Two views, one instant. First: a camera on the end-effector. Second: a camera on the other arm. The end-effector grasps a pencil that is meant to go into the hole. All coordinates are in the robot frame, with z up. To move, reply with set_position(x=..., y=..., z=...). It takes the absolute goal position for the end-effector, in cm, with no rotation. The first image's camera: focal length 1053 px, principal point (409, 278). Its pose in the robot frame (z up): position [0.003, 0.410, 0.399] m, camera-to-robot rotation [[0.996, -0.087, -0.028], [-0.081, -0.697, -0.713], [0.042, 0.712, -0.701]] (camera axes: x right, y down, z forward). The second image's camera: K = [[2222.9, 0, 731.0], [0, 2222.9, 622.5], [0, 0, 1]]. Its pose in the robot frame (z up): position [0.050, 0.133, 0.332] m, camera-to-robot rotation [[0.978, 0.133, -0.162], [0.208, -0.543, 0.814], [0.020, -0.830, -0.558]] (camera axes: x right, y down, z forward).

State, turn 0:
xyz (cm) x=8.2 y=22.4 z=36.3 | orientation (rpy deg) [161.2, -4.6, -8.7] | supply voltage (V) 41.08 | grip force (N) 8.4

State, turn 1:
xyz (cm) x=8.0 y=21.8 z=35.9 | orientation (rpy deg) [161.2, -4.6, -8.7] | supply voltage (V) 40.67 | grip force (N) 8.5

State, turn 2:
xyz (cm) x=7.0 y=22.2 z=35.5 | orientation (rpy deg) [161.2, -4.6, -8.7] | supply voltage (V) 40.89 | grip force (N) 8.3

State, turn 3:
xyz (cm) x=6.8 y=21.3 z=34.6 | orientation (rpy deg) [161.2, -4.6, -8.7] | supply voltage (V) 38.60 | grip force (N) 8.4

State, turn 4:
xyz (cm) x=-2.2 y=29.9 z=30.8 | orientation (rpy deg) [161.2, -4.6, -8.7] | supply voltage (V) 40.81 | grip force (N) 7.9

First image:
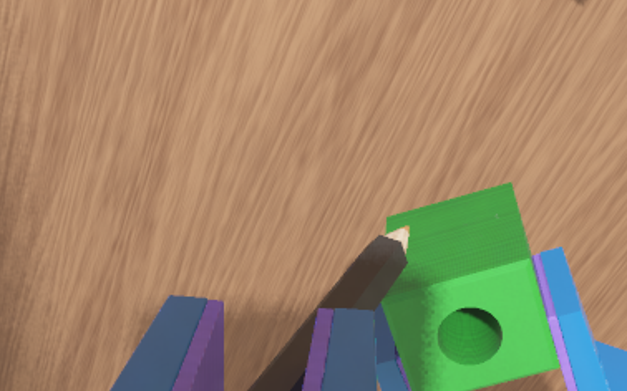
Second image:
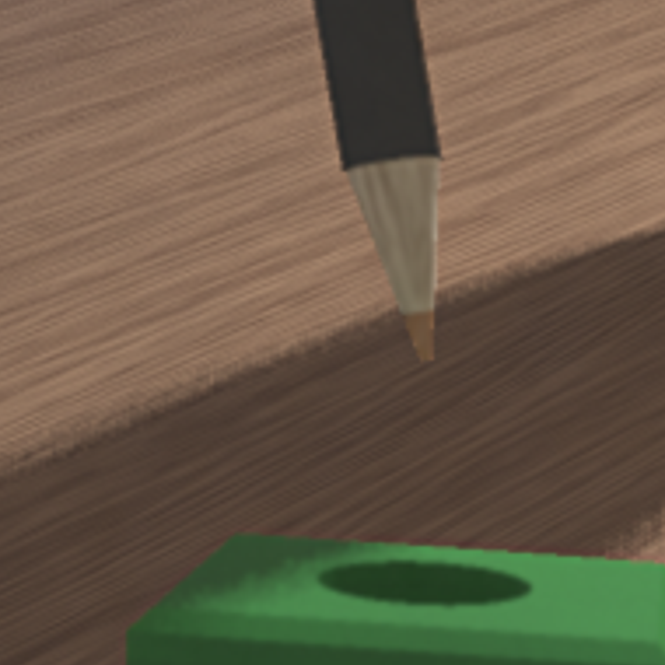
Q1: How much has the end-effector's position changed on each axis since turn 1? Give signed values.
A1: x=-10.2 y=8.1 z=-5.1
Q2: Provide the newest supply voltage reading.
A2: 40.81 V
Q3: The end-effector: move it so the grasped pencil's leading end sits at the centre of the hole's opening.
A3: set_position(x=-1.2, y=26.8, z=30.9)
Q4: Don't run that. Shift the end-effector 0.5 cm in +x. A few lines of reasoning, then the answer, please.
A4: Now at x=-2.2 y=29.9 z=30.8
Move by x=0.5 y=0.0 z=0.0
x: -2.2 + 0.5 = -1.7
y: 29.9 + 0.0 = 29.9
z: 30.8 + 0.0 = 30.8
=> set_position(x=-1.7, y=29.9, z=30.8)
